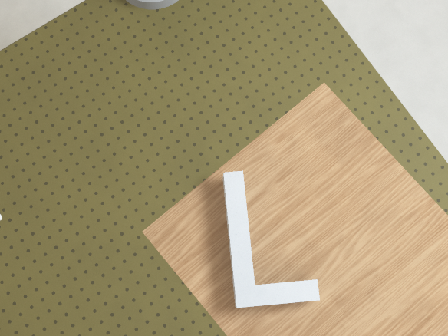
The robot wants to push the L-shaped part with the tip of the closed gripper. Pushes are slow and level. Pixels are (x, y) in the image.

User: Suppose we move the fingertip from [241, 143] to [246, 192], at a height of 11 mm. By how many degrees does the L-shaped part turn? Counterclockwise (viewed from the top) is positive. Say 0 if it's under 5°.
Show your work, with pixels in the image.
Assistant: In the image, it goes mostly down.
The center of mass is at [253, 255].
The push's line passes through the center of mass.
Pushing down, through the center of mass, slides it with almost no turn.
Answer: 0
